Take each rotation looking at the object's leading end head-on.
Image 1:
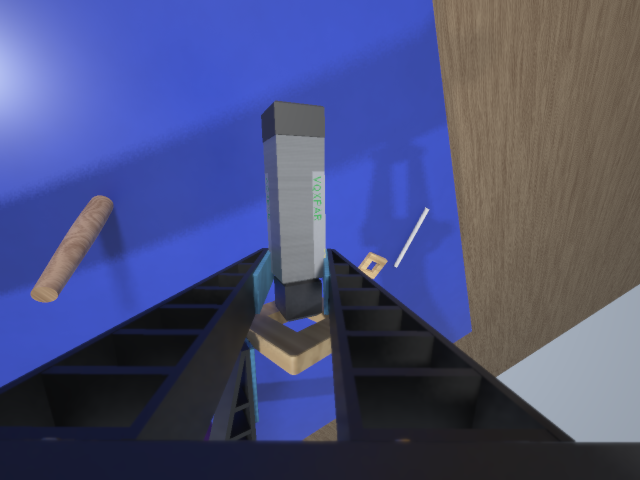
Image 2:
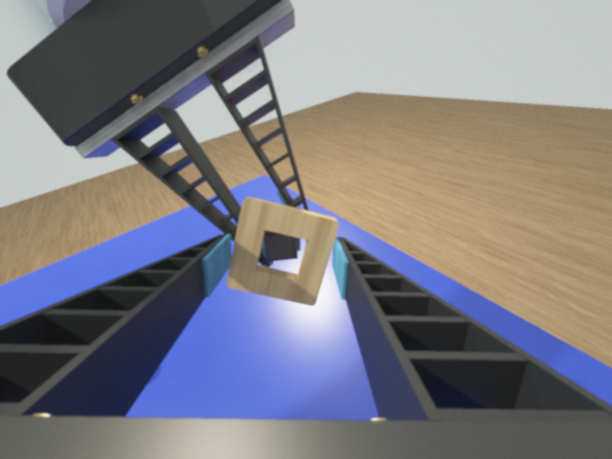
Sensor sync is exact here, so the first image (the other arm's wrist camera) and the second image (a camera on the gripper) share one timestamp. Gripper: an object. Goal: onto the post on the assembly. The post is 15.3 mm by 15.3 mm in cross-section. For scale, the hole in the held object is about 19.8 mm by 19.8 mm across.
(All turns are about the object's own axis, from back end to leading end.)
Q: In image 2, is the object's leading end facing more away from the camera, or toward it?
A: away
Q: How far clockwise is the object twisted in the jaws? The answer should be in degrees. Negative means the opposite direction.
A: -12.7
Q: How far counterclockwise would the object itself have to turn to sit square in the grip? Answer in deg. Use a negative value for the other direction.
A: -12.7
